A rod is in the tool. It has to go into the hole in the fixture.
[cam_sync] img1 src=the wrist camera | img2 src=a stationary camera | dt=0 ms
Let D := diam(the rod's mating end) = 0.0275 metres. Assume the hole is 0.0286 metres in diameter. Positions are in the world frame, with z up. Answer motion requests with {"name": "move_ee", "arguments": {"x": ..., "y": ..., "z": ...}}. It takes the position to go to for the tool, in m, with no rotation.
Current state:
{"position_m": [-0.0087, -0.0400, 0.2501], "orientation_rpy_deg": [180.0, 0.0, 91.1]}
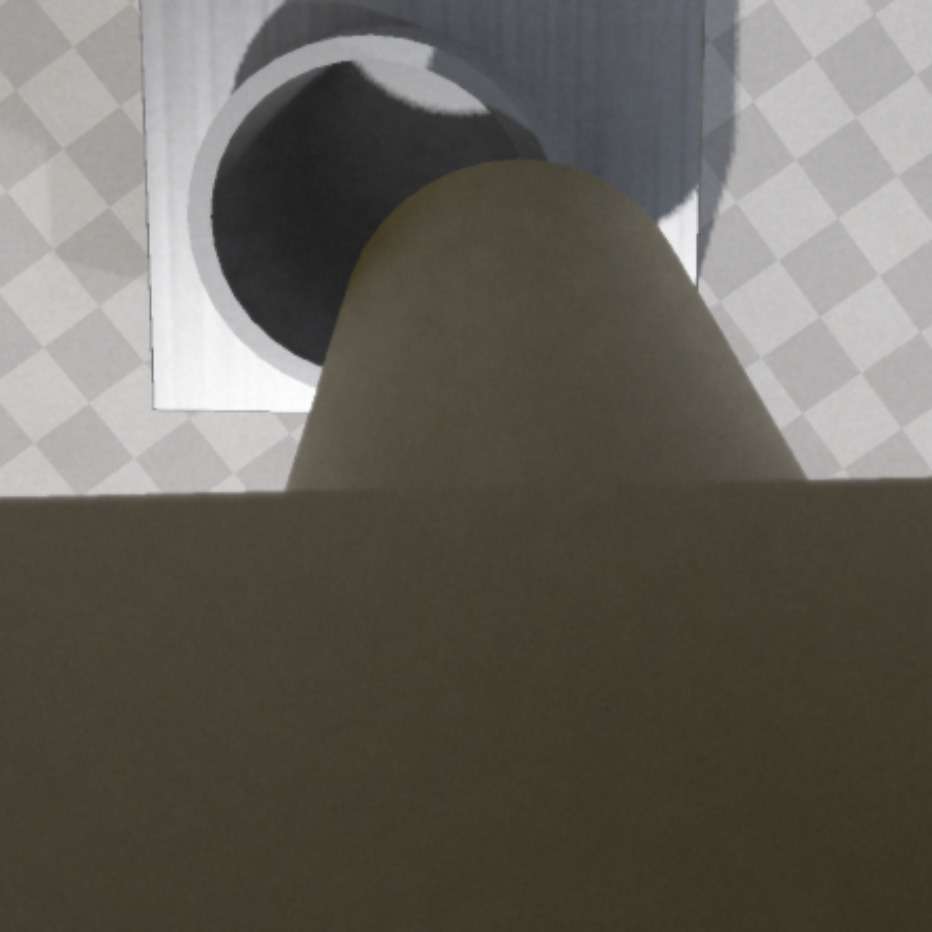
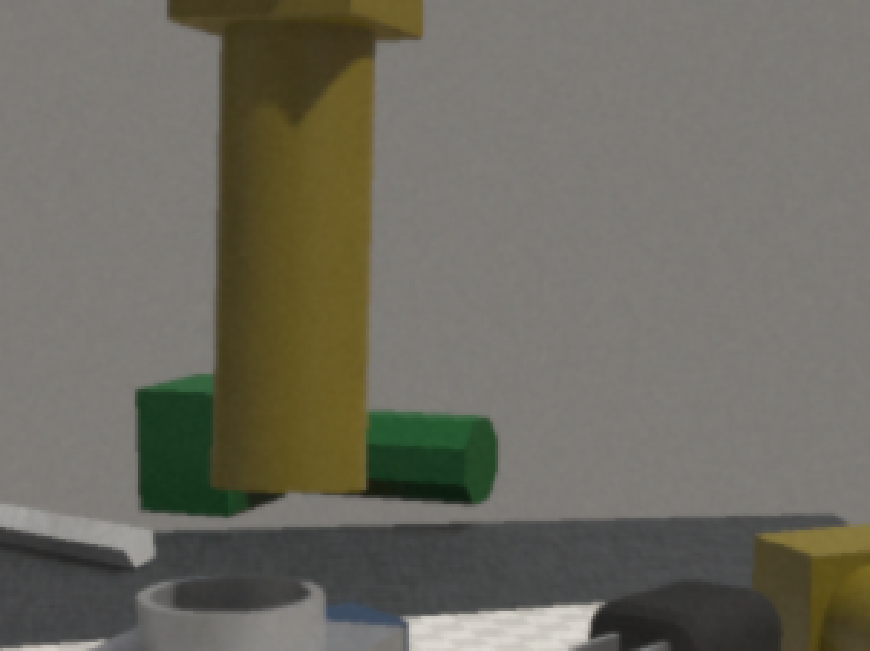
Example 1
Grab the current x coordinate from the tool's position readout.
-0.0087 m
